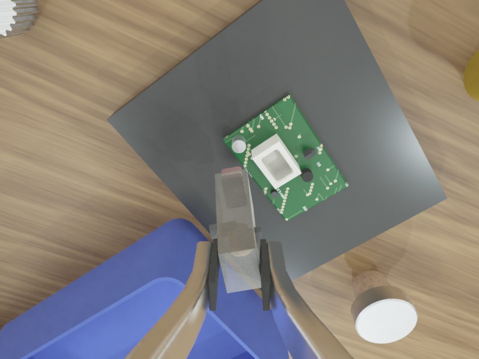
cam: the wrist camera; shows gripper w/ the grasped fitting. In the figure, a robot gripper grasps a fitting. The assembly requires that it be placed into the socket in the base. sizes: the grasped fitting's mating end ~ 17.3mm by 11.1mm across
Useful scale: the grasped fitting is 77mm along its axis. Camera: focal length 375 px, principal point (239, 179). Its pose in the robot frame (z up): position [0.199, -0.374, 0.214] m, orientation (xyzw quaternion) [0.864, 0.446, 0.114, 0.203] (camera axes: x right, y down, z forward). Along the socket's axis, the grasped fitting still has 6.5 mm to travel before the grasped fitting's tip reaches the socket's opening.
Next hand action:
Swing the fitting's tail end 2 deg to the left, pivoting on its tip. Roll it 26 deg anticlockwise, as seen from its tail end. Shift the fitting 25.3 mm to the right and 2.7 mm toward the viewer. Then slide it straight in.
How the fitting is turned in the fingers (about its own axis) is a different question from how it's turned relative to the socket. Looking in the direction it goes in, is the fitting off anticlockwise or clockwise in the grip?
anticlockwise
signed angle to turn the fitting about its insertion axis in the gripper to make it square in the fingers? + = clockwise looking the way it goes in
+9°
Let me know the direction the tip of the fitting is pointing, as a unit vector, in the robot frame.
[0.00, -0.04, -1.00]
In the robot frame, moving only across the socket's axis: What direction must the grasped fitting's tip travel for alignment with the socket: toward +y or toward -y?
+y
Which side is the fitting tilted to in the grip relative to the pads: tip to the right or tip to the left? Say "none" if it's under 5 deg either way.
none
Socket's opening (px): (277, 166)
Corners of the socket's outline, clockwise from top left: (260, 159), (277, 149), (293, 172), (277, 182)
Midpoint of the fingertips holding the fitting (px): (239, 251)
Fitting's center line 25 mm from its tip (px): (235, 202)
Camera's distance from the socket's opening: 21.3 cm
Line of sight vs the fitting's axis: 26 deg
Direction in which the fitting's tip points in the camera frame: [-0.05, -0.43, 0.90]
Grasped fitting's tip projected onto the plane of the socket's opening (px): (233, 175)
